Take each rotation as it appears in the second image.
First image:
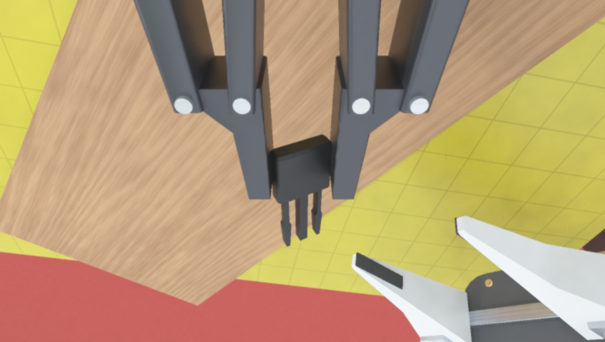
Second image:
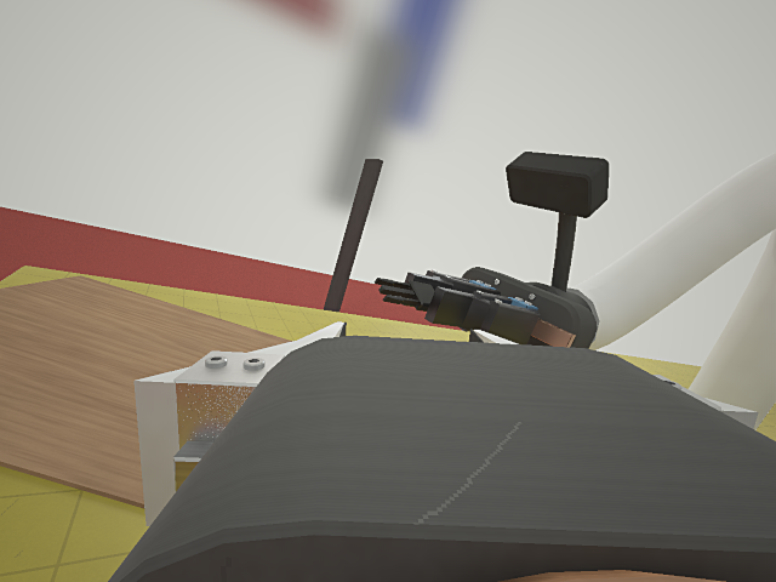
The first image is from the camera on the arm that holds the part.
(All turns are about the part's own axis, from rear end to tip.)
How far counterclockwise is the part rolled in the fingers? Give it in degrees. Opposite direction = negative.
-27.0
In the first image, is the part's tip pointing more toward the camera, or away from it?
away
